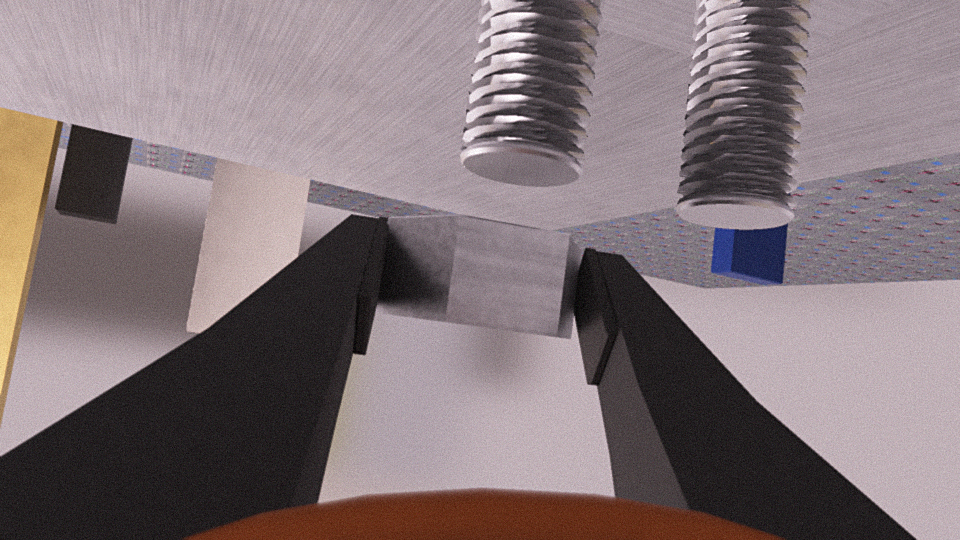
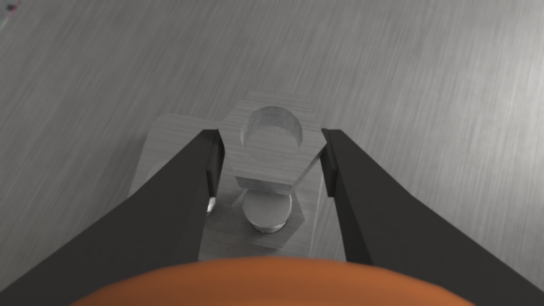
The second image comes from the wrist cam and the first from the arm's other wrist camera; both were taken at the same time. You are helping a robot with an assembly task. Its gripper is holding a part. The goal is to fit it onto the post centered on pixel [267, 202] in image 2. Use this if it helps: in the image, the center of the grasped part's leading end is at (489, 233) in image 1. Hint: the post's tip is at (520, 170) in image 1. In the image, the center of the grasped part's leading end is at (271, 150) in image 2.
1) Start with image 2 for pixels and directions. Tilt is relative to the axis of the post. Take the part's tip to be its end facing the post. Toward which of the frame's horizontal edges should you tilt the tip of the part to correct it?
Toward the top edge
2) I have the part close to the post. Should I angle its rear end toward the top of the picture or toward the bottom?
Bottom
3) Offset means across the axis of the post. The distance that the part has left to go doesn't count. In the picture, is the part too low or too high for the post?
It's too high in the picture.
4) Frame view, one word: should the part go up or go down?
down
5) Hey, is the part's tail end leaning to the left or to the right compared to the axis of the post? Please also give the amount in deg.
0.1° left
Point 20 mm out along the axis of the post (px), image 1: (504, 297)
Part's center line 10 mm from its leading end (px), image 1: (481, 288)
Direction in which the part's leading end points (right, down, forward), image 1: [0.13, -0.99, 0.07]
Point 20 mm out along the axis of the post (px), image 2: (266, 193)
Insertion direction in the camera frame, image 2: [0.00, 0.28, 0.96]
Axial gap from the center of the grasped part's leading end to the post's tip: 0.007 m
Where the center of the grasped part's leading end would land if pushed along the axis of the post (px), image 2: (271, 155)
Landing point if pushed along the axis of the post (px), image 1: (494, 195)
